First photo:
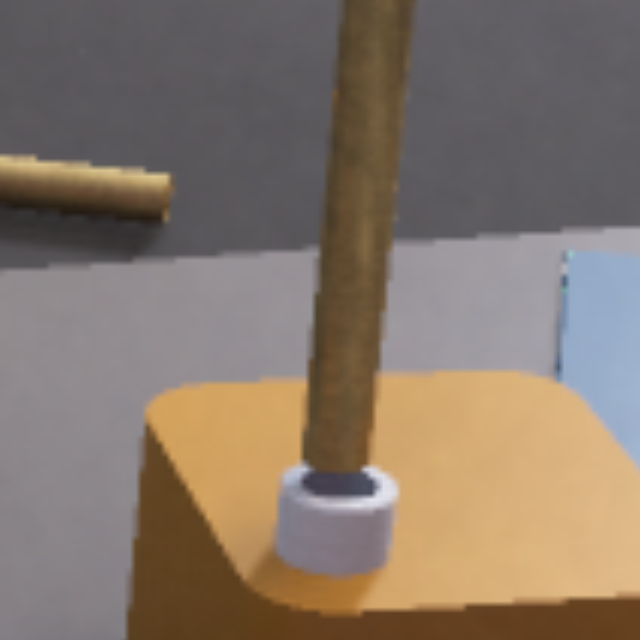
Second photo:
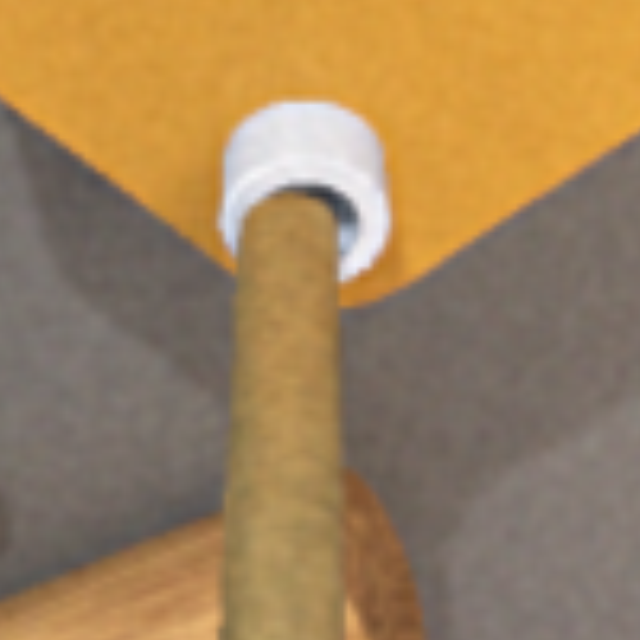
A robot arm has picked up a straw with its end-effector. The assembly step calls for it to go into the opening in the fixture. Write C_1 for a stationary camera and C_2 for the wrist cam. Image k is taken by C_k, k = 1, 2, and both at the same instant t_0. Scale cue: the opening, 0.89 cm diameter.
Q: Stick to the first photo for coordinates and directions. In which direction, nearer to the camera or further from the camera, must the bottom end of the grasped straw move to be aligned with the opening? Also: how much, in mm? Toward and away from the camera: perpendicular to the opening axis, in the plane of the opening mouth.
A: Nearer, 1.5 mm
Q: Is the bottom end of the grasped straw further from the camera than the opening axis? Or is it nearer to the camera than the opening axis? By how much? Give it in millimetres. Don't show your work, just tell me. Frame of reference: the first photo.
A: Further, 1.5 mm
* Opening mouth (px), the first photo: [339, 483]
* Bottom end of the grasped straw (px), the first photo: [335, 459]
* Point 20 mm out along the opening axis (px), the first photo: [358, 321]
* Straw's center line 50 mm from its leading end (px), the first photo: [375, 38]
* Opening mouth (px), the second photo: [305, 226]
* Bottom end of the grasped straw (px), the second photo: [288, 233]
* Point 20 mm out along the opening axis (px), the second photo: [308, 392]
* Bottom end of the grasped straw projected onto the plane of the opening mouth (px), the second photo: [288, 216]
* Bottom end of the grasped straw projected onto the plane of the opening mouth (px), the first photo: [333, 477]
